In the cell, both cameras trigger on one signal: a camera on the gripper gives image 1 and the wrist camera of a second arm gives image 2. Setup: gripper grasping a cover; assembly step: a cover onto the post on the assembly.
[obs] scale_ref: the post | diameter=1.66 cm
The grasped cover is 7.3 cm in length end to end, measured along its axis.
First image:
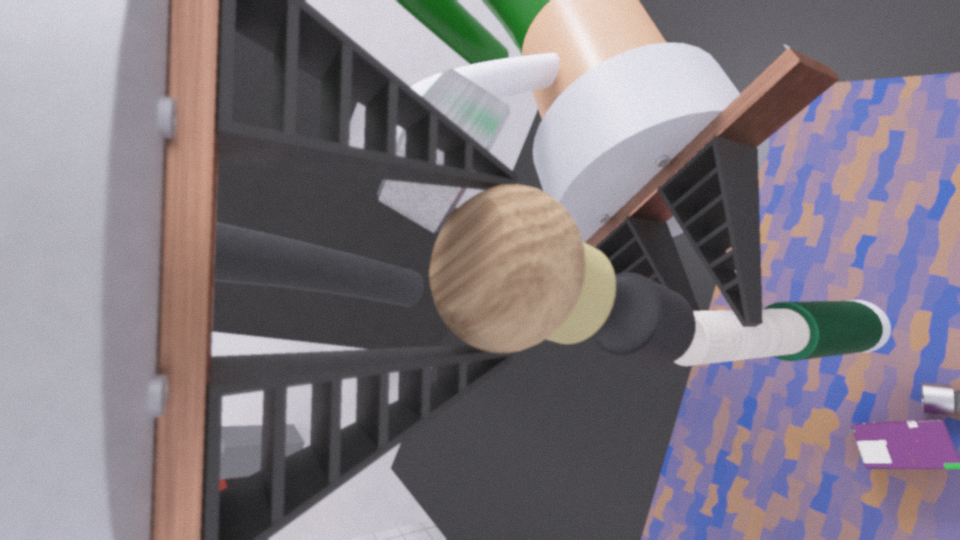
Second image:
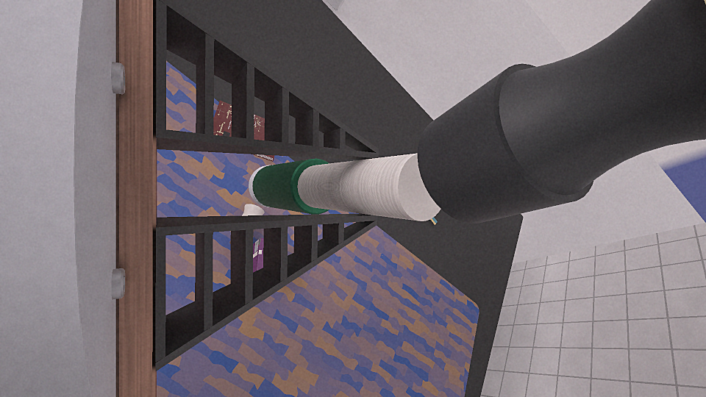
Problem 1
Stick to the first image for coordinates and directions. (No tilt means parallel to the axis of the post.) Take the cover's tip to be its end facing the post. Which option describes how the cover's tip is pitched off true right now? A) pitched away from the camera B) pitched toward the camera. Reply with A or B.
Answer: A
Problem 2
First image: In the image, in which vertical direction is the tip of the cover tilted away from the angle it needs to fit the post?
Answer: Down
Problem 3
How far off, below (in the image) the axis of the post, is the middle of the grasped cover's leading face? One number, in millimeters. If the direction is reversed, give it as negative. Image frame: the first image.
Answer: -4.0
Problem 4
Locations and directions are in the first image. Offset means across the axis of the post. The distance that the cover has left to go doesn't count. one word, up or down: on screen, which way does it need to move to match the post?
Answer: down
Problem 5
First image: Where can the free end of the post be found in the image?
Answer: (682, 338)
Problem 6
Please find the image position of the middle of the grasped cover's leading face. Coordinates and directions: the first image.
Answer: (657, 326)
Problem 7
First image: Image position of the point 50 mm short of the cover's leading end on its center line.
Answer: (541, 281)
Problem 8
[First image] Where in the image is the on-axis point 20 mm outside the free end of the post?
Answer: (635, 341)
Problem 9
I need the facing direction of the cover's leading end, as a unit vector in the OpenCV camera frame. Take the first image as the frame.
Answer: [0.76, 0.28, 0.58]
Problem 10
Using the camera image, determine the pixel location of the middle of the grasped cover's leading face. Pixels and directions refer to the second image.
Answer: (463, 168)
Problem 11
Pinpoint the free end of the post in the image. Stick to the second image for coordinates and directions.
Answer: (423, 187)
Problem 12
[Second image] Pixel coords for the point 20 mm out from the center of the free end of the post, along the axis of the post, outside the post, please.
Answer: (501, 187)
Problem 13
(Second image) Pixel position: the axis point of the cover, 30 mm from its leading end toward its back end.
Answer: (642, 87)
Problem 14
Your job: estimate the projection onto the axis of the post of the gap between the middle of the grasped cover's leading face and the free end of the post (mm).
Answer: 13.4 mm
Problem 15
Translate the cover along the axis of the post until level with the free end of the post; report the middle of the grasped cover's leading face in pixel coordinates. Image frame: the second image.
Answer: (415, 170)
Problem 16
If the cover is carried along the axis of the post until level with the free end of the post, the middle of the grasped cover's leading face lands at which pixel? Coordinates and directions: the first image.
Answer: (687, 325)
